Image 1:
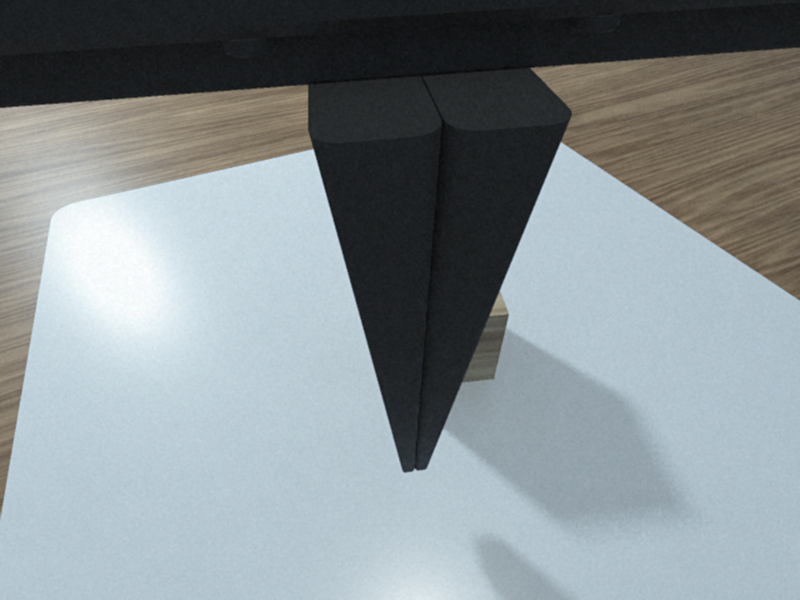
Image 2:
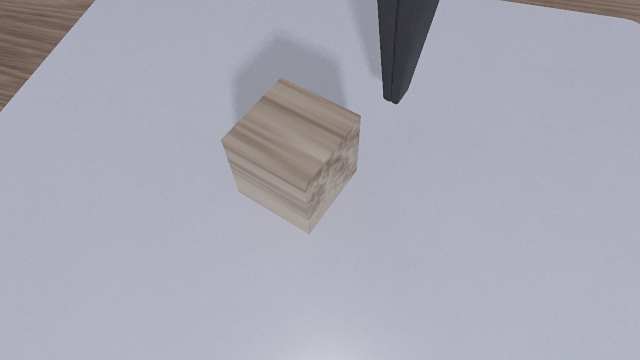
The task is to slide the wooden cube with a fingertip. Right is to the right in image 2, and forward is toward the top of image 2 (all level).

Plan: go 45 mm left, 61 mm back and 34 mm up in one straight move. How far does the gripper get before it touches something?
About 31 mm
